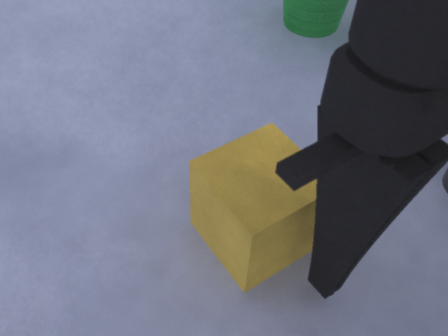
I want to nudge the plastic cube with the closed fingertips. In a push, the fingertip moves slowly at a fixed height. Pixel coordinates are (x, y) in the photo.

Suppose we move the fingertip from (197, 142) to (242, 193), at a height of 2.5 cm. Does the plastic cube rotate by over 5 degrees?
No.
